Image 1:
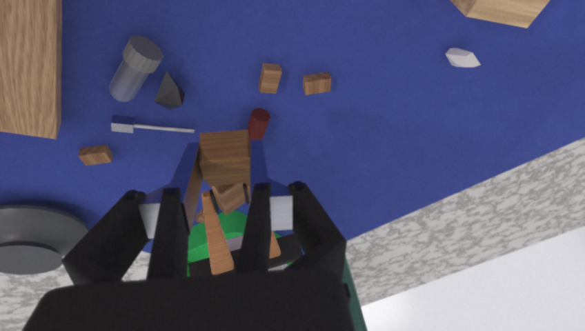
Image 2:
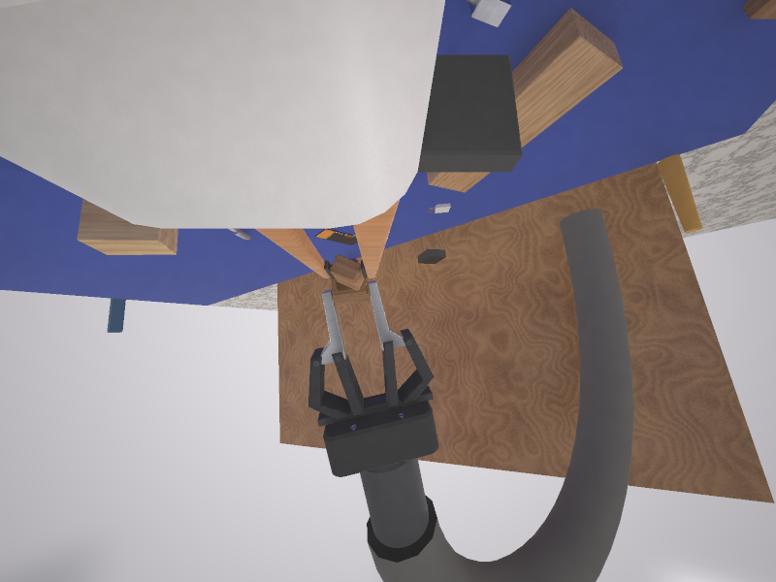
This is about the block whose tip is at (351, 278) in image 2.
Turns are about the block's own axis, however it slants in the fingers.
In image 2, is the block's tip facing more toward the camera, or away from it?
Away
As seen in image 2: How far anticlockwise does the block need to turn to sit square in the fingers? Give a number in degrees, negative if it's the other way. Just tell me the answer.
+24
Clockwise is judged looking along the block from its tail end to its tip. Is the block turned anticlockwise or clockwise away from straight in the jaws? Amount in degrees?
Clockwise, 24°
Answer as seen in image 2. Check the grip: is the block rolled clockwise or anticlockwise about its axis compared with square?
Clockwise
